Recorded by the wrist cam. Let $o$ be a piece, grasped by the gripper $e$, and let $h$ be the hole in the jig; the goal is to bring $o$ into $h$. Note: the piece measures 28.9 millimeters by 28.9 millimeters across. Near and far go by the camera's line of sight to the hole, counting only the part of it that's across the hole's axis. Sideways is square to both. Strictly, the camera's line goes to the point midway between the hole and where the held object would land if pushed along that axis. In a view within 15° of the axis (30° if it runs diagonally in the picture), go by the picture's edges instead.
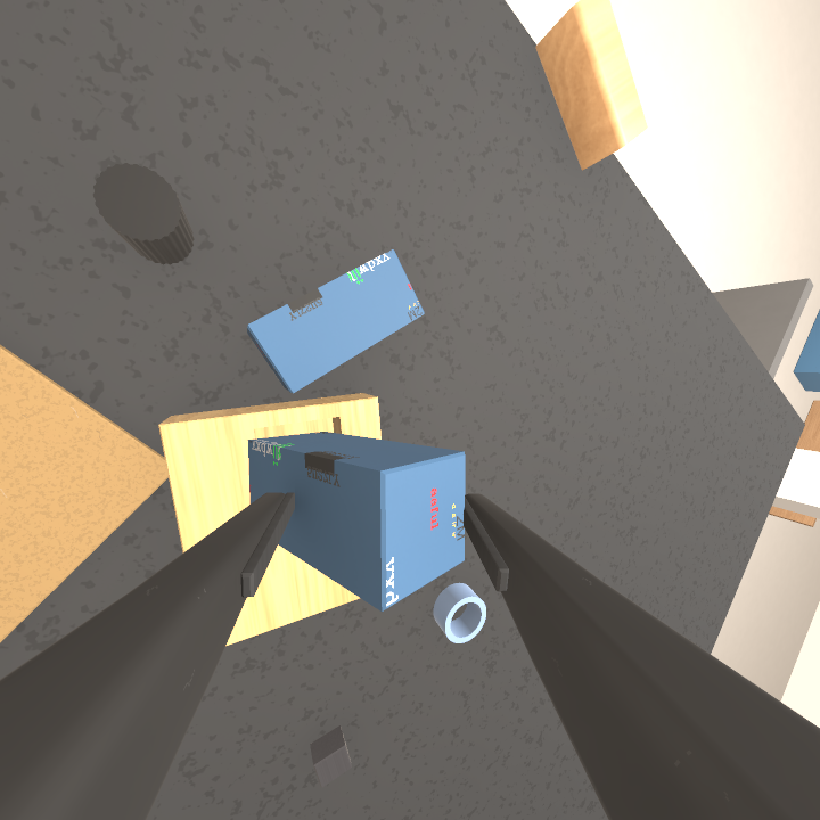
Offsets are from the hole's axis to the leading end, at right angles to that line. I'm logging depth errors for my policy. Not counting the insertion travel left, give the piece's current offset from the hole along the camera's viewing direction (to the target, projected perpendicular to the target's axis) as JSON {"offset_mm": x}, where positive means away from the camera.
{"offset_mm": -3}
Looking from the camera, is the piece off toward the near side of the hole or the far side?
Near side
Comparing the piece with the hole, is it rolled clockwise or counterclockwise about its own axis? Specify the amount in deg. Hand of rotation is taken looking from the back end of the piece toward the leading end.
clockwise, 7 degrees
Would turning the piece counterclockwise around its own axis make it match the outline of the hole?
yes
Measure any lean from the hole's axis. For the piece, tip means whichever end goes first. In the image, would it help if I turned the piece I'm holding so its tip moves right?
Yes
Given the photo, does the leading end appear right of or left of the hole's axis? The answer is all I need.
left
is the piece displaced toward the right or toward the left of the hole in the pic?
toward the left
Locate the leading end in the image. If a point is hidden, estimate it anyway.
(289, 475)
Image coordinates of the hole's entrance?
(303, 462)
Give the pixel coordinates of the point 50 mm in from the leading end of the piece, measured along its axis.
(384, 507)
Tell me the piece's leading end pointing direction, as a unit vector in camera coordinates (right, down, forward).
[-0.72, -0.03, 0.69]
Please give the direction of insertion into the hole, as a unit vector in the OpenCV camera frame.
[-0.41, -0.12, 0.90]
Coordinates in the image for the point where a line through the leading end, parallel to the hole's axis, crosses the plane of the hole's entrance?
(284, 462)
